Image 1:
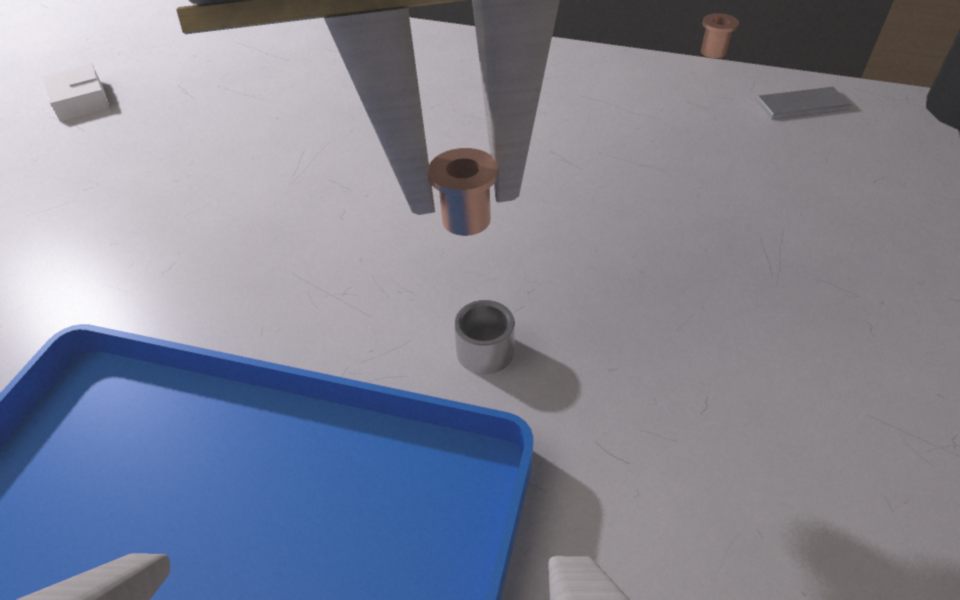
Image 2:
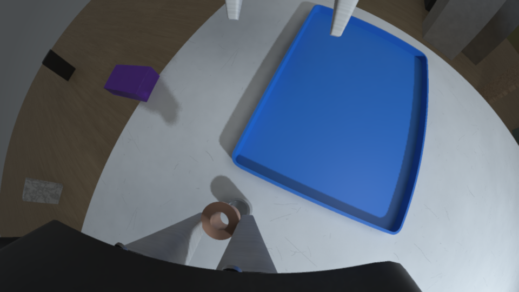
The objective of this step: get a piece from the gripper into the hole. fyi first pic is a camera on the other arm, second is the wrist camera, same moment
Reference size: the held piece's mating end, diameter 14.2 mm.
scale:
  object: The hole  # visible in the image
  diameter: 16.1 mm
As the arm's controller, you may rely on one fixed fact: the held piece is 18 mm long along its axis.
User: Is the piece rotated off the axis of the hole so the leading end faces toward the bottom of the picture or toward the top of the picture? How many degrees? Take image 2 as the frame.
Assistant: 0 deg
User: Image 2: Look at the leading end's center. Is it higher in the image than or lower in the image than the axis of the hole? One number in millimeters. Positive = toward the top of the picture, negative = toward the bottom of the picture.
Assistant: +0.7
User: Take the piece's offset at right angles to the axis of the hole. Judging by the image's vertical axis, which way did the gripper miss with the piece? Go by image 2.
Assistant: Up
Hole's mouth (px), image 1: (484, 321)
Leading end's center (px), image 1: (466, 219)
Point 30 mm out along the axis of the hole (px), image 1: (482, 257)
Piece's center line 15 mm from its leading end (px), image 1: (463, 177)
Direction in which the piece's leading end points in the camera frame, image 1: [0.04, 0.68, 0.73]
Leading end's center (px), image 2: (228, 216)
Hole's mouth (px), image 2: (237, 210)
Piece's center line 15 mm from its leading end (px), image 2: (220, 220)
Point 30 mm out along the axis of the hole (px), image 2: (227, 214)
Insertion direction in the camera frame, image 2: [0.09, 0.24, 0.97]
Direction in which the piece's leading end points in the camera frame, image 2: [0.08, 0.23, 0.97]
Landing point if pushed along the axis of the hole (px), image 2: (242, 210)
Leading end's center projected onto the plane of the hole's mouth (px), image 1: (471, 324)
